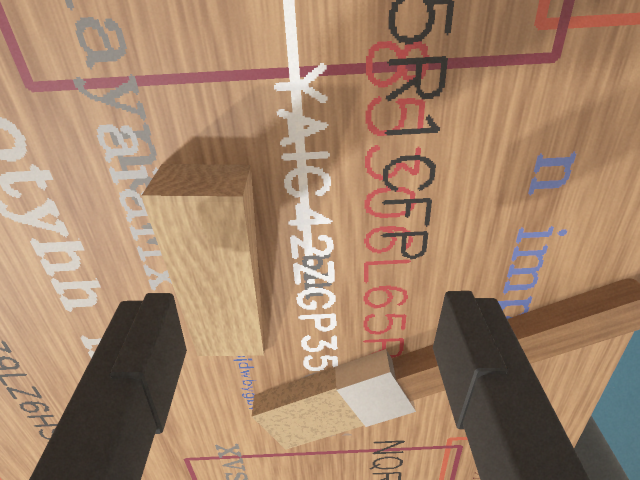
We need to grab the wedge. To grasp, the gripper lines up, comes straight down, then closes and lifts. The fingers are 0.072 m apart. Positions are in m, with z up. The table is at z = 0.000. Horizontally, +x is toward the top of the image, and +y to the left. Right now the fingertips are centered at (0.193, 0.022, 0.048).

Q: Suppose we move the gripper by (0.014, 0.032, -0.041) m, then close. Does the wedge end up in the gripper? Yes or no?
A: Yes
